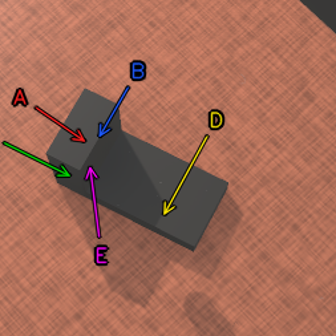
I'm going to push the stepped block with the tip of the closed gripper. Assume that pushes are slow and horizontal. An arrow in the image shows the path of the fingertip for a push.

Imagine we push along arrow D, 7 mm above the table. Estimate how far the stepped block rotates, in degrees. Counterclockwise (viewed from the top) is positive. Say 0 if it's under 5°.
-41
